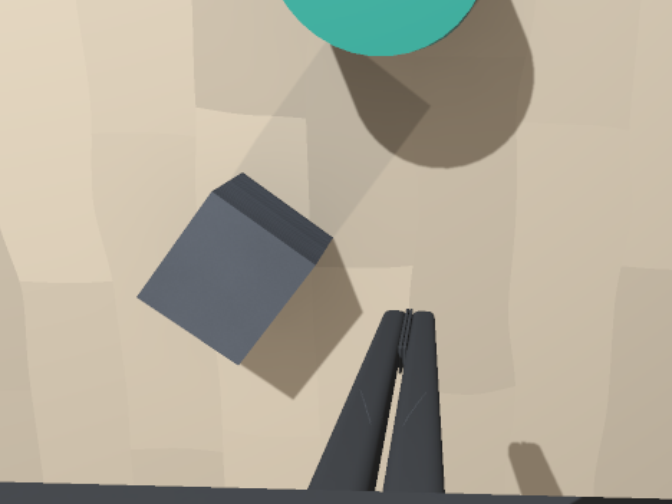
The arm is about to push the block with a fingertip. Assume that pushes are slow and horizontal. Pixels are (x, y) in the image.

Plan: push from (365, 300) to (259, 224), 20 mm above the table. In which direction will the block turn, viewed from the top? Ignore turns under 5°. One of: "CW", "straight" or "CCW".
CCW
